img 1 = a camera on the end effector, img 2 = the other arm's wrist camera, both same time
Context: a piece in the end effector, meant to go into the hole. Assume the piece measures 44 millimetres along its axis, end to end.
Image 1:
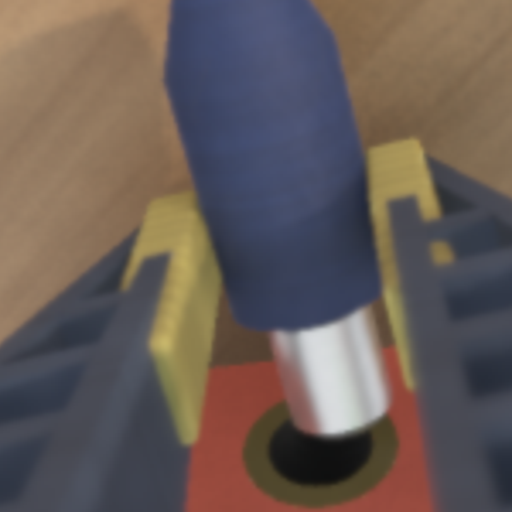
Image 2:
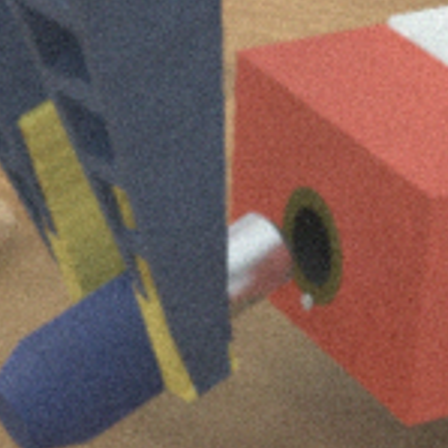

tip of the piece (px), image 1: x=346, y=419
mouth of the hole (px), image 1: x=320, y=446
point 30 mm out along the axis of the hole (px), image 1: x=286, y=210
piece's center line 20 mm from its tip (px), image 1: x=296, y=235
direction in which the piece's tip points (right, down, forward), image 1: [0.23, 0.90, 0.37]
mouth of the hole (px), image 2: x=312, y=246
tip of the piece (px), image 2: x=278, y=241
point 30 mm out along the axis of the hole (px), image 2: x=109, y=291
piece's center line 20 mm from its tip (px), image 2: x=159, y=321
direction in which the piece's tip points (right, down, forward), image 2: [0.78, -0.58, 0.23]
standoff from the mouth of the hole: 4 mm
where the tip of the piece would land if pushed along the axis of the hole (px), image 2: x=301, y=236
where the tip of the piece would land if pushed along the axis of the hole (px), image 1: x=349, y=443

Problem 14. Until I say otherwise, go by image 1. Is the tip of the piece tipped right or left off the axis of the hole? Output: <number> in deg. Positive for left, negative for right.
-6.8

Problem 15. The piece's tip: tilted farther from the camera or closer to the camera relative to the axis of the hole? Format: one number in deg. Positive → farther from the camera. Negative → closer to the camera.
-18.3

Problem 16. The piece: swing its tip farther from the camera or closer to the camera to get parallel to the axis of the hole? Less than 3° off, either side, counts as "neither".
farther

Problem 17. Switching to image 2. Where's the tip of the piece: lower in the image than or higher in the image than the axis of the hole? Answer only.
higher

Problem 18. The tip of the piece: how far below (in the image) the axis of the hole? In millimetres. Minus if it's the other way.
-2

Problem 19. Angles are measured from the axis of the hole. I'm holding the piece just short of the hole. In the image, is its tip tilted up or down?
Up
